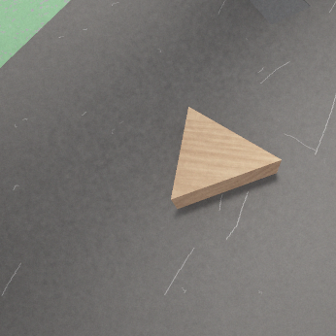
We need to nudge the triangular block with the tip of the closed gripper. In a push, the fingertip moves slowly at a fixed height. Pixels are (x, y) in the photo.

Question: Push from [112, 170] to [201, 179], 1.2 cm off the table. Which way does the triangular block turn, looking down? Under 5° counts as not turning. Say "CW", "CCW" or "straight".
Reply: CCW
